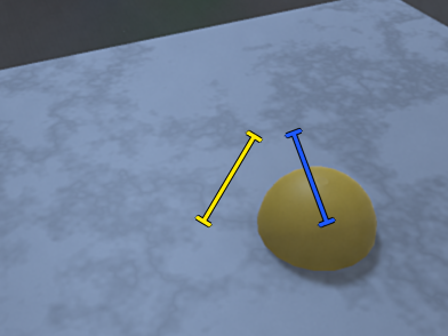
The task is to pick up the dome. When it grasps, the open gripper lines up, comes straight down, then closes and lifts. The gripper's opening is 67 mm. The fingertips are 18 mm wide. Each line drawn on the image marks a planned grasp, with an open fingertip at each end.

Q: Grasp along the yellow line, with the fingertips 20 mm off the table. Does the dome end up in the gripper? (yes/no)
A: no
